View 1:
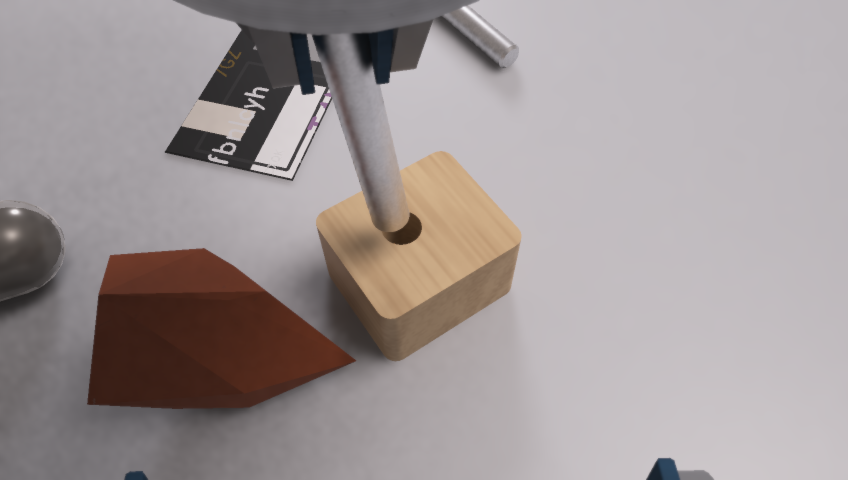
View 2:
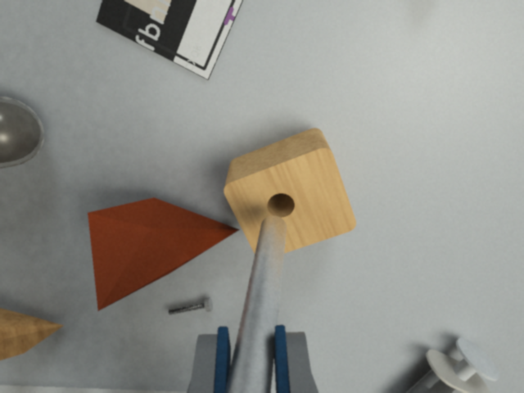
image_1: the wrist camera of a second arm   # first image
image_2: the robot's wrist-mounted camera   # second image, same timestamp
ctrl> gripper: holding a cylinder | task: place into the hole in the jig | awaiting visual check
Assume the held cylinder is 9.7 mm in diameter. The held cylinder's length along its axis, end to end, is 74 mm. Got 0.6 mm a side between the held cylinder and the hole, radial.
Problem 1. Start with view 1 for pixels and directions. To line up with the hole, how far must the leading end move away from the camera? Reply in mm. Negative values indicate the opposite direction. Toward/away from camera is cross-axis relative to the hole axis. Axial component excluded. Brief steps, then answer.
View 1: leading end at (391, 218), hole at (401, 227)
View 2: leading end at (274, 225), hole at (281, 205)
Let g be the gap along the axis, d the offset away from view 1's camera, and s the offset to the right in view 1
s ≈ -2.6 mm
In view 1 it looks 2.6 mm out along the axis: 0.56 g + 0.83 d + 0.01 s = 2.6
In view 2 it looks 7.3 mm out along the axis: 0.46 g - 0.87 d + 0.19 s = 7.3
Solving: g = 10.1 mm, d = -3.6 mm
Answer: 3.6
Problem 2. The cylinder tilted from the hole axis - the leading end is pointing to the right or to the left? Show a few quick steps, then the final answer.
Leading end at (391, 218)
50 mm back along its center line: (351, 75)
If it were straight, that would be at (377, 68)
The difference has a component of 26.5 px to the left
At about 5.27 px/mm, that's 26.5 / 5.27 = 5.0 mm
Its tail end leans asin(5.0 / 50) = 6° that way, so its leading end points to the right
Answer: Right
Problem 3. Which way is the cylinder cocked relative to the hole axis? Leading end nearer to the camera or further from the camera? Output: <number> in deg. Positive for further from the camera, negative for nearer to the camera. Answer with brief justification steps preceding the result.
Leading end at (391, 218)
50 mm back along its center line: (351, 75)
If it were straight, that would be at (377, 68)
The difference has a component of 4.0 px nearer to the camera
At about 3.7 px/mm, that's 4.0 / 3.7 = 1.1 mm
Its tail end leans asin(1.1 / 50) = 1° that way, so its leading end points further from the camera
Answer: 1
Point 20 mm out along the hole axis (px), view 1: (398, 182)
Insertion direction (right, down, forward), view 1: [0.01, 0.54, 0.84]
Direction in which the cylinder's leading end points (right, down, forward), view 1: [0.11, 0.51, 0.85]
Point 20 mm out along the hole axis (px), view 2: (283, 231)
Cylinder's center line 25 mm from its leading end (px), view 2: (267, 265)
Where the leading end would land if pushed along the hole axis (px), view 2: (273, 212)
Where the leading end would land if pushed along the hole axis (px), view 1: (393, 239)
